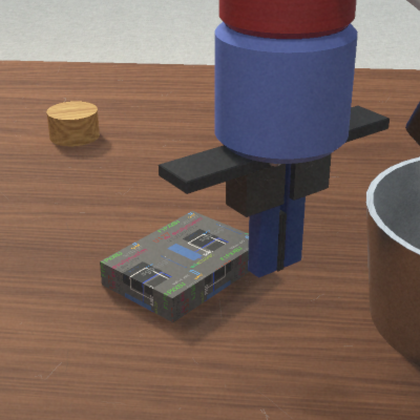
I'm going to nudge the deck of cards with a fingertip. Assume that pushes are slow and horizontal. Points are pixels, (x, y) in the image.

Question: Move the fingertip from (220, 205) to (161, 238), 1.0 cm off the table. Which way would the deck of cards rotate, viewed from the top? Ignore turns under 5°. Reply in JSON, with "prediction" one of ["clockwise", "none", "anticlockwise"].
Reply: {"prediction": "anticlockwise"}
